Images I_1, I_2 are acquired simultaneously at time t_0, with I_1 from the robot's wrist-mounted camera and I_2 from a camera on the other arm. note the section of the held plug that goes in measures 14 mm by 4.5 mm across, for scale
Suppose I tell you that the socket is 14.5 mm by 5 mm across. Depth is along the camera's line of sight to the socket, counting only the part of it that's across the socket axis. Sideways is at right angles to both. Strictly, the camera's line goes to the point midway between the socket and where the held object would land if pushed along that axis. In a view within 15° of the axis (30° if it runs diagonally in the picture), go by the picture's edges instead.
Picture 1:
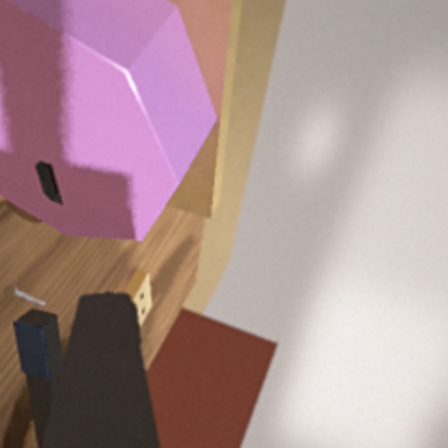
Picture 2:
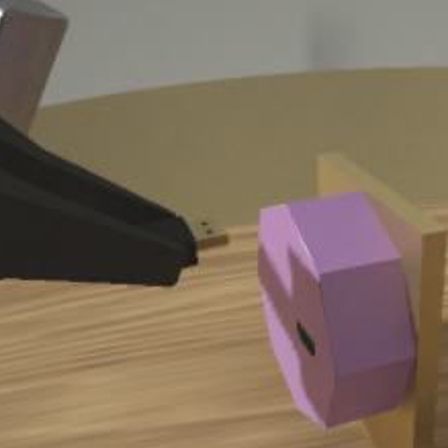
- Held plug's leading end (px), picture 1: (141, 285)
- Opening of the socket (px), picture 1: (48, 182)
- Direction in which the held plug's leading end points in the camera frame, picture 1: [0.45, -0.76, 0.46]
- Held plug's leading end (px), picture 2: (223, 232)
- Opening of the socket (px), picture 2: (306, 339)
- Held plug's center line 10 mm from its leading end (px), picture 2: (186, 240)
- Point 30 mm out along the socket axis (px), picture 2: (208, 364)
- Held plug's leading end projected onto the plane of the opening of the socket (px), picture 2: (298, 218)
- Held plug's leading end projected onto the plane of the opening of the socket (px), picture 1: (178, 219)
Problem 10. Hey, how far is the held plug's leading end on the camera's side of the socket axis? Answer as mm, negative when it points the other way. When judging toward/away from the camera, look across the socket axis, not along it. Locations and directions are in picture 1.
19.1
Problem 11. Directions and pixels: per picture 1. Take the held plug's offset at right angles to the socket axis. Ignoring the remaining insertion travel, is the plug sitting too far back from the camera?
No.
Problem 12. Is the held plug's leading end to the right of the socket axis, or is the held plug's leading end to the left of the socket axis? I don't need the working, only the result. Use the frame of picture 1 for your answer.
Right
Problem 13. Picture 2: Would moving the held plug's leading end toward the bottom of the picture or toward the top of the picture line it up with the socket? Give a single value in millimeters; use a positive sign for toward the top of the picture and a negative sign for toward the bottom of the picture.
-34.4
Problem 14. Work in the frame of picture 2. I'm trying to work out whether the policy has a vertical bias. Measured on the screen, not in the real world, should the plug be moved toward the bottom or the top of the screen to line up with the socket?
Bottom
